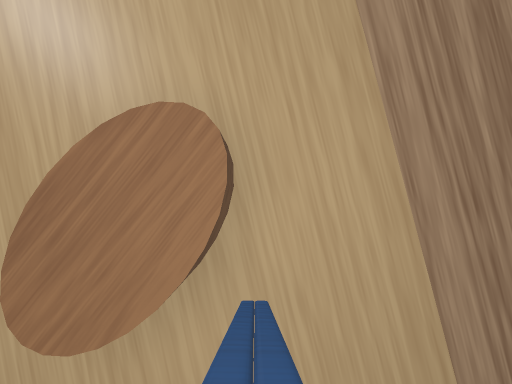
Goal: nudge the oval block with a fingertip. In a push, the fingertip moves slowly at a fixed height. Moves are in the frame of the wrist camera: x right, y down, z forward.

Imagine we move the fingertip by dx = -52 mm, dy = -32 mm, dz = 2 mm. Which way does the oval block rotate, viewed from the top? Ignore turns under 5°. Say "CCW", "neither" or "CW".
neither
